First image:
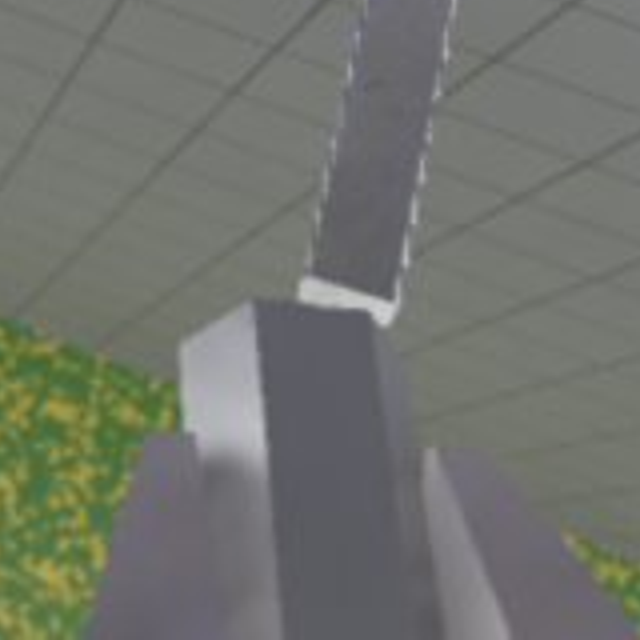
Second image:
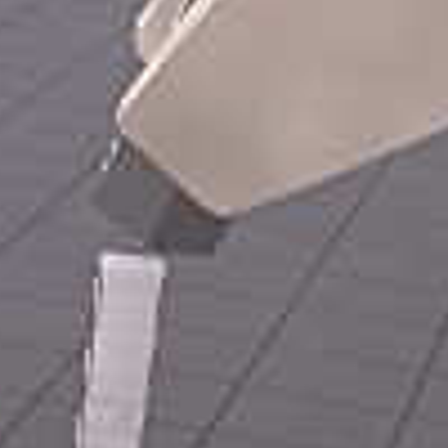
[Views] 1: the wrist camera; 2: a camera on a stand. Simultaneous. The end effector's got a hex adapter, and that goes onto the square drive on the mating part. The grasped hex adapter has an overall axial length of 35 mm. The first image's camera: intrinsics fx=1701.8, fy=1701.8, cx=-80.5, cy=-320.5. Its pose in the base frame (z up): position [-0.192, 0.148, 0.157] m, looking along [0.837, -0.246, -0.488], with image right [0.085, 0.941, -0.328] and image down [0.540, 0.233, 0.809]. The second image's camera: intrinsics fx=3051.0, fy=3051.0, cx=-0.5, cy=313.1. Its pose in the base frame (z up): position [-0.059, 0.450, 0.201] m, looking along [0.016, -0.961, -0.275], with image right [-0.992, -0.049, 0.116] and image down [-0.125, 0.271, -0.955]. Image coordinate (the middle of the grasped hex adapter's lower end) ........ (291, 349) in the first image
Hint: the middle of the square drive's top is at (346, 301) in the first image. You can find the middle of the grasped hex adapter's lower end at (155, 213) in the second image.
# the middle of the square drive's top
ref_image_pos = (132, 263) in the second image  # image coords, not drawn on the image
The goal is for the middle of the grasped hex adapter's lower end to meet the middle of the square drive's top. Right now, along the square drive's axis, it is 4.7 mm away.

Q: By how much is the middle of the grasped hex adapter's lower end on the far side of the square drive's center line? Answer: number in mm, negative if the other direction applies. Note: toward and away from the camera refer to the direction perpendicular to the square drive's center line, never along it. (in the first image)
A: -1.8

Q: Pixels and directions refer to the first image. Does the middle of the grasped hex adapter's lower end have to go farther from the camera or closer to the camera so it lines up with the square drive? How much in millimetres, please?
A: farther, 1.8 mm

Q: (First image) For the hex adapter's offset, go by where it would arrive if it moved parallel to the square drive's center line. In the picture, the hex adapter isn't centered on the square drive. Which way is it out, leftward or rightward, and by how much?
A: Leftward, 2.9 mm

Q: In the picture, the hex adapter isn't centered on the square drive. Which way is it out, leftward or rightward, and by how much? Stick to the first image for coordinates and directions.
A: Leftward, 2.9 mm

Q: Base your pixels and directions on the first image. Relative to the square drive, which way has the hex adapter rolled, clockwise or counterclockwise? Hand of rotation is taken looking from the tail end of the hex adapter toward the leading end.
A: counterclockwise

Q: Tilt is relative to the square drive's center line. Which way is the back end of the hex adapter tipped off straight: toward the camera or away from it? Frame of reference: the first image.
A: The back end is tipped toward the camera.

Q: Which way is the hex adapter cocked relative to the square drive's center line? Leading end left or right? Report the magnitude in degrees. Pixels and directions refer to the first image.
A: left, 17.0°

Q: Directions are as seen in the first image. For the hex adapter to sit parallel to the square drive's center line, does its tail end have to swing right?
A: no
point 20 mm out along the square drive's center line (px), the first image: (282, 609)
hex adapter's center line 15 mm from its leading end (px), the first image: (315, 581)
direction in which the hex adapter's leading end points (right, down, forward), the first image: [0.07, -0.66, 0.75]
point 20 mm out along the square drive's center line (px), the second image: (159, 67)
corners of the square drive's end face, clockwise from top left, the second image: (100, 252), (163, 259), (165, 276), (101, 268)
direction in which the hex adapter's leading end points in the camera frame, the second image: [-0.37, 0.77, 0.52]
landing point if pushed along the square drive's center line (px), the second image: (149, 258)
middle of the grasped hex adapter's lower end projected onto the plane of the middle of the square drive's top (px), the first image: (306, 282)
